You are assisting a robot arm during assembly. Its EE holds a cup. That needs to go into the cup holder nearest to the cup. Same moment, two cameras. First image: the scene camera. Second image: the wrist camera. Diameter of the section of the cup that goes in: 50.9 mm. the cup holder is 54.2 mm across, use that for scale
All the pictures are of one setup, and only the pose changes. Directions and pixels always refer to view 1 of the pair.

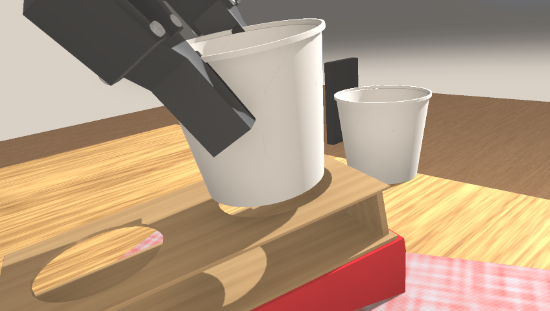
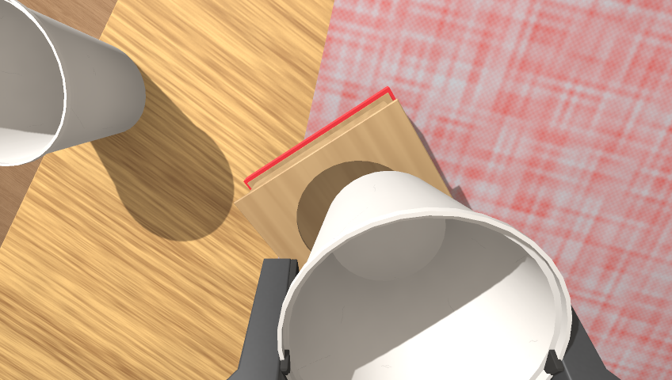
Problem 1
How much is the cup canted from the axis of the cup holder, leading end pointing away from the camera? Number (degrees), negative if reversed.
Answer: 0.6
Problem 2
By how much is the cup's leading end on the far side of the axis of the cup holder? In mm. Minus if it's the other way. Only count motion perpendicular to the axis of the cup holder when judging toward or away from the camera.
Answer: -10.8
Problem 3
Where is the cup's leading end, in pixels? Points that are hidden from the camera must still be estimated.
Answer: (266, 178)
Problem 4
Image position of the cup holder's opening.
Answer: (274, 187)
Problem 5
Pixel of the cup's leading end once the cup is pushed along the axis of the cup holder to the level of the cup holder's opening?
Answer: (271, 198)

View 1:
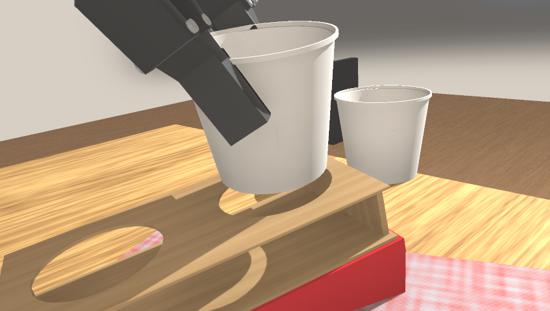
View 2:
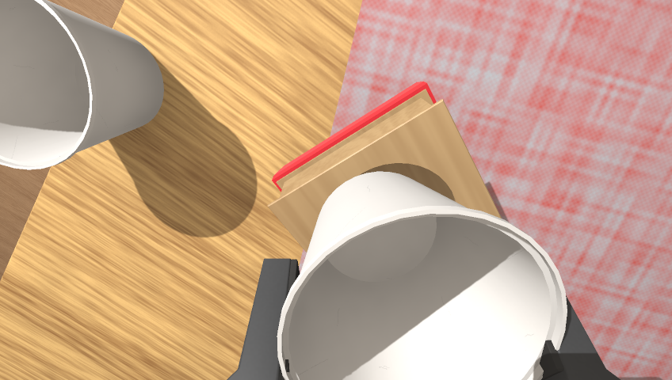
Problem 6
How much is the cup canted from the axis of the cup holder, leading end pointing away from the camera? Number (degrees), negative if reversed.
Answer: 4.3
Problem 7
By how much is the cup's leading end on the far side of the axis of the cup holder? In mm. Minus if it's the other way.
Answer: 7.7
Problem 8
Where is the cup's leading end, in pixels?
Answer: (273, 167)
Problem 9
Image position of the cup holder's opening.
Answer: (274, 187)
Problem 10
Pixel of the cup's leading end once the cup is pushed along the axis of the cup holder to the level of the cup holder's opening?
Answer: (276, 179)

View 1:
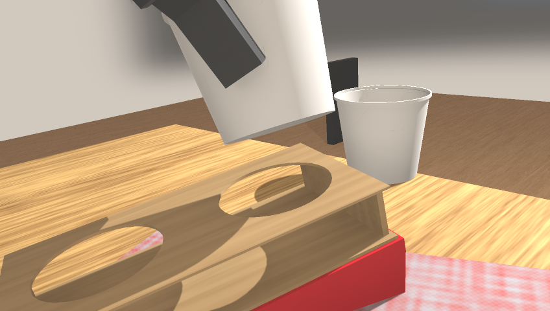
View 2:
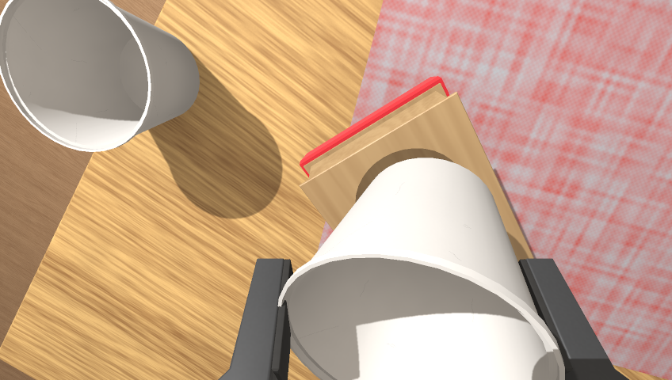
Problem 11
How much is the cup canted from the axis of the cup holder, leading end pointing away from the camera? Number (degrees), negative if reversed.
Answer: -19.9
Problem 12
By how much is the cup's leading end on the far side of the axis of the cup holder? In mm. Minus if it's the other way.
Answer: -1.6
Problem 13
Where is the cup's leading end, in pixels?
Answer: (279, 127)
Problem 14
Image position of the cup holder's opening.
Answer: (274, 187)
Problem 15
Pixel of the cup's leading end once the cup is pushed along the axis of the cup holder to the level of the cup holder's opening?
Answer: (292, 184)
